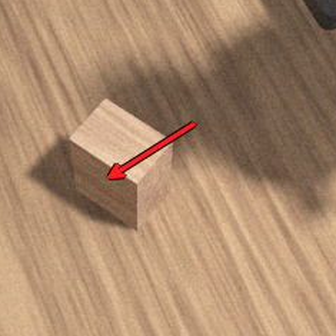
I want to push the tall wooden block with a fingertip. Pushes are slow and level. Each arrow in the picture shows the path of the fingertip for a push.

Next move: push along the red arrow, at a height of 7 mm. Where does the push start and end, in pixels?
From [193, 124] to [110, 176]

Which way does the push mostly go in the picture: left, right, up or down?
left

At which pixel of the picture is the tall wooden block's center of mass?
[121, 166]

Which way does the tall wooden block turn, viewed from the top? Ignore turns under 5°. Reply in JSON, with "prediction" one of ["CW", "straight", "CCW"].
{"prediction": "CCW"}
